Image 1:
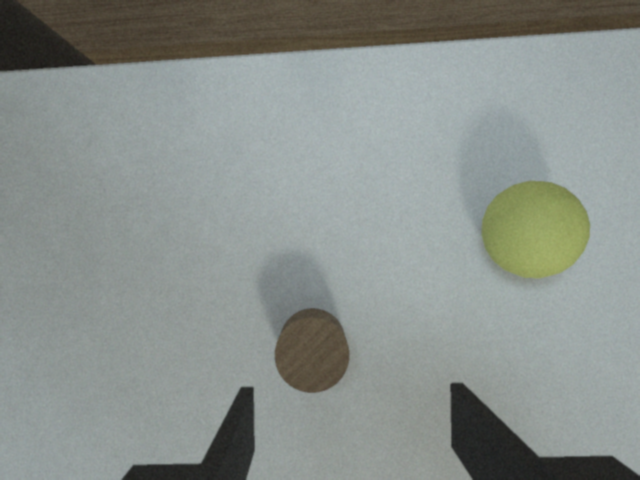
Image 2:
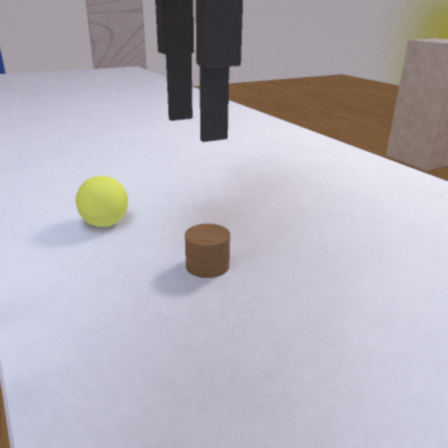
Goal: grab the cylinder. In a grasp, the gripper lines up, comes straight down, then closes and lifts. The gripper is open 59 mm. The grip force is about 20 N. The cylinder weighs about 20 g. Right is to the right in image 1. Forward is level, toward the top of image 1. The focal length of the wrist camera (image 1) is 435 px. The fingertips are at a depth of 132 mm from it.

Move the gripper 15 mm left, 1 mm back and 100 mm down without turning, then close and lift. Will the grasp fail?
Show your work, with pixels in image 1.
Open fingertips: (253, 344) and (364, 342)
Their height above the table: 14 mm
Way in: clear.
The fingers overlap it by 17 mm from their tips.
Width at the pads: 36 mm
Once gripped, the pads press on it head-on.
Weight: about 20 g
Center of mass: (312, 347), 2 mm horizontally from the middle of where it's gripped
The pads can hold that.
Answer: No
